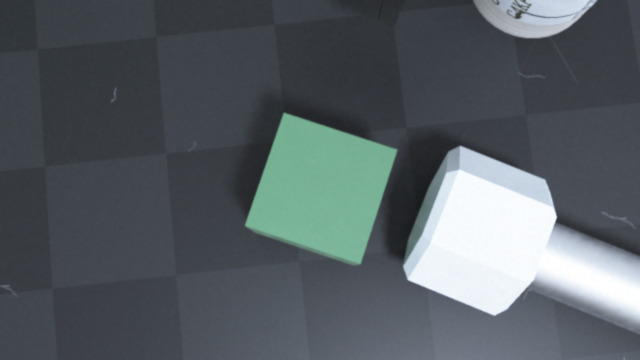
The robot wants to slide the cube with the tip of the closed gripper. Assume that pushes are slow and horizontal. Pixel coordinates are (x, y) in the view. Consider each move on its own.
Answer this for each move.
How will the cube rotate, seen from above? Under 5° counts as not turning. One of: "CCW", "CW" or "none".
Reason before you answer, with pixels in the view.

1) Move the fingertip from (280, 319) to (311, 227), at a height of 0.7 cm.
Center of mass: (321, 194)
The line of the push goes through the center of mass.
That leaves almost no lever to turn it.
Answer: none

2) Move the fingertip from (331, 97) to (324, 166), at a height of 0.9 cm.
Center of mass: (321, 194)
The line of the push goes through the center of mass.
That leaves almost no lever to turn it.
Answer: none

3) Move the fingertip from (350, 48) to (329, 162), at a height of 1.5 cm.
Center of mass: (321, 194)
Looking along the push, its line passes 0.1 cm left of the center of mass.
That leaves almost no lever to turn it.
Answer: none

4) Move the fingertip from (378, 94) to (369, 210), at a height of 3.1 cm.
Center of mass: (321, 194)
Looking along the push, its line passes 1.6 cm left of the center of mass.
Pushing on the left turns it clockwise.
Answer: CW

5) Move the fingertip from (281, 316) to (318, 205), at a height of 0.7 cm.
Center of mass: (321, 194)
The line of the push goes through the center of mass.
That leaves almost no lever to turn it.
Answer: none

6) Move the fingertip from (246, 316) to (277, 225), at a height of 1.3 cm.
Center of mass: (321, 194)
Looking along the push, its line passes 1.1 cm left of the center of mass.
Pushing on the left turns it clockwise.
Answer: CW
